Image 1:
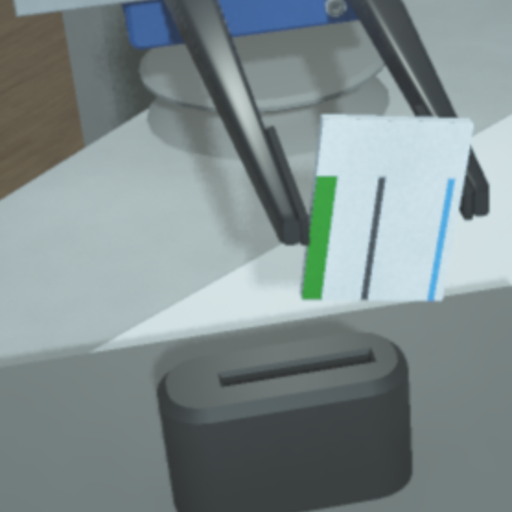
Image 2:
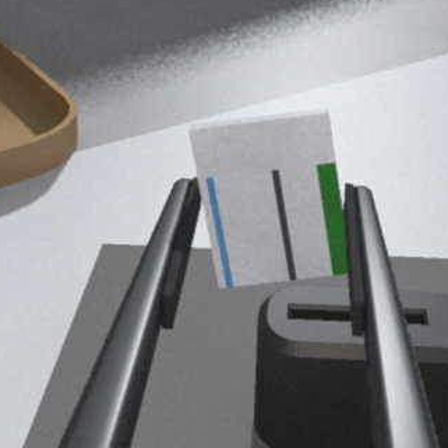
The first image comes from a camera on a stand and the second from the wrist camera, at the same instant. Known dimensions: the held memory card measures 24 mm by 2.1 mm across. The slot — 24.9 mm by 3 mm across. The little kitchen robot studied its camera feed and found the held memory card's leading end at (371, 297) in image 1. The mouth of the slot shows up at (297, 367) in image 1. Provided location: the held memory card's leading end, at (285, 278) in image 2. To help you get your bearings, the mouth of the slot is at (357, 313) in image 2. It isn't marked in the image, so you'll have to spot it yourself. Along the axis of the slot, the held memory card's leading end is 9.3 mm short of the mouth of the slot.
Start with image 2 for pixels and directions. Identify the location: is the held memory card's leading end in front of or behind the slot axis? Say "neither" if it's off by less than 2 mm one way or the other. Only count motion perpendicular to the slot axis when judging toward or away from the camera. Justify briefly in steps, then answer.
Image 2: leading end at (285, 278), slot at (357, 313)
Image 1: leading end at (371, 297), slot at (297, 367)
Let g be the gap along the axis, d the offset away from image 2's camera, and s the offset to the right in image 2
s ≈ -13.6 mm
In image 2 it looks 4.5 mm out along the axis: 0.78 g + 0.63 d + 0.03 s = 4.5
In image 1 it looks 10.3 mm out along the axis: 0.83 g - 0.56 d - 0.04 s = 10.3
Solving: g = 9.3 mm, d = -3.7 mm
So: In front

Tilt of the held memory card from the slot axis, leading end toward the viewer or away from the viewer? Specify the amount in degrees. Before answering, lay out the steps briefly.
If it were straight, the held memory card would be seen about 53° from end-on
It's seen about 53° from end-on
Its top leans 53 - 53 = 0°
So: 0°

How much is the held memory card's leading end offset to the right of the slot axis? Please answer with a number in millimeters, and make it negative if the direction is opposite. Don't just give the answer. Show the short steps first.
Leading end at (285, 278), slot at (357, 313)
Gap along the axis ≈ 9.3 mm
Pushed straight in, it lands at (283, 321)
Its miss has a component of 73.4 px to the left
Scale that way ≈ 5.41 px/mm
Offset = 73.4 / 5.41 = 13.6 mm
So: -13.6

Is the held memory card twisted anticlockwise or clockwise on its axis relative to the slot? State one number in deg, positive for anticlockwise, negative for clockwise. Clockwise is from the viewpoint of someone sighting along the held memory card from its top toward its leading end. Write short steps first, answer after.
Across its leading end, its midline runs from (219, 285) to (351, 270)
Matched to the slot, that would run from (219, 285) to (351, 270)
So it's rolled about 0°
So: 0
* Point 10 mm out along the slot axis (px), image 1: (292, 316)
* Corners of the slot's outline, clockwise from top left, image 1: (222, 374), (367, 350), (371, 360), (224, 384)
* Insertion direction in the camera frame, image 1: [0.07, 0.85, 0.52]
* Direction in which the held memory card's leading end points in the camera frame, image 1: [-0.11, 0.86, 0.49]
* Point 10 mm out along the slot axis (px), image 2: (360, 267)
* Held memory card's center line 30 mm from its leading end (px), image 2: (260, 129)
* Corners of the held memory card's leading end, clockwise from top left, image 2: (220, 281), (351, 266), (351, 274), (219, 289)
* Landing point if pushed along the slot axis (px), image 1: (373, 344)

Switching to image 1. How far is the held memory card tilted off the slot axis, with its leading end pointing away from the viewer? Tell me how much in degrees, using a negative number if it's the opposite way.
-2

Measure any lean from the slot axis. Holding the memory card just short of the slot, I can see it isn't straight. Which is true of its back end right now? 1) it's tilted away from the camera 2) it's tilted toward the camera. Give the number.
1

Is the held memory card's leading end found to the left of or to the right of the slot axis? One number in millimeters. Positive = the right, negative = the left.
13.1

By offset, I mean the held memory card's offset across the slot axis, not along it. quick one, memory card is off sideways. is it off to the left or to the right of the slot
to the right

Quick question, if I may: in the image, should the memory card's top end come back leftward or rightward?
It should come back 10° leftward.

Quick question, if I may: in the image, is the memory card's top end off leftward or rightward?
It is off 10° rightward.
